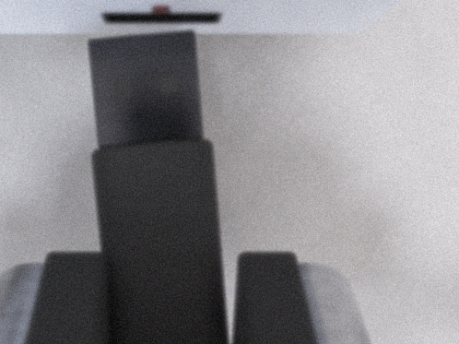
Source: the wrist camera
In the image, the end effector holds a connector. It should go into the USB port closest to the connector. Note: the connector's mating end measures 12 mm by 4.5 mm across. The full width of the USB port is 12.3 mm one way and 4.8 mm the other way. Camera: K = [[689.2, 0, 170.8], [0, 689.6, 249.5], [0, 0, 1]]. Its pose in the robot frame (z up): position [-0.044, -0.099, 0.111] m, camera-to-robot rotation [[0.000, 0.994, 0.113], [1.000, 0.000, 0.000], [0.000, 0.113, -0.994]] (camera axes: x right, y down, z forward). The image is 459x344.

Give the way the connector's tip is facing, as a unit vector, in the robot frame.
[-1.00, -0.09, 0.00]
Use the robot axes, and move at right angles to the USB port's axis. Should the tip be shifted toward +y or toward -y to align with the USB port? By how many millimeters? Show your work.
Move to the right ≈ 2.3 mm, along [0.00, 1.00, -0.03]
Move away from the viewer ≈ -0.3 mm, along [0.00, -0.03, -1.00]
y: 2.3 × 1.0 + -0.3 × -0.03 = 2.3 mm
=> 2.3 mm +y
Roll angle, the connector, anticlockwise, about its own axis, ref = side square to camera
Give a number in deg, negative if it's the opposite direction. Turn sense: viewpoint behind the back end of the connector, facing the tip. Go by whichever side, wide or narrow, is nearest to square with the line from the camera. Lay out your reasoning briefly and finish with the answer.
Across its tip, its midline runs from (89, 42) to (194, 32)
Square to the camera, that would run from (88, 42) to (194, 33)
So it's rolled about 1° anticlockwise
=> 1
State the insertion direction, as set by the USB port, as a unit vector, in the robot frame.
[-1.00, 0.00, 0.00]
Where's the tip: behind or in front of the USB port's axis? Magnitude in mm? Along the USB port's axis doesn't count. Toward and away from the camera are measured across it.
0.3 mm behind
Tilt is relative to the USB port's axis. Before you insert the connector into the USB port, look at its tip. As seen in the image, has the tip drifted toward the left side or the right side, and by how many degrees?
The left side, 5 degrees
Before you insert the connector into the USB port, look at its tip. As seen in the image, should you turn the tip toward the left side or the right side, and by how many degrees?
The right side, 5 degrees
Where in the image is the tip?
(141, 37)
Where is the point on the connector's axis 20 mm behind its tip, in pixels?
(157, 213)
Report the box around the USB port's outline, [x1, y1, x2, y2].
[105, 13, 217, 22]
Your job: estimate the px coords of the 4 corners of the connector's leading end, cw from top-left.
(86, 38), (195, 28), (193, 36), (91, 46)
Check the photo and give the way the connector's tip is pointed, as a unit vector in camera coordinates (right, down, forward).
[-0.09, -0.99, -0.11]
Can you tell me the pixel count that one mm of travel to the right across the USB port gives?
8.9
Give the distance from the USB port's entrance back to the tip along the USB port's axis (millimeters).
2.1
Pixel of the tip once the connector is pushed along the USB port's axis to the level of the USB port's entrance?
(141, 18)
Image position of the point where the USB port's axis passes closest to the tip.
(161, 37)
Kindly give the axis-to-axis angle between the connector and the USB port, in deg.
5
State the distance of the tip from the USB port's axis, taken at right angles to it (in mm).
2.3
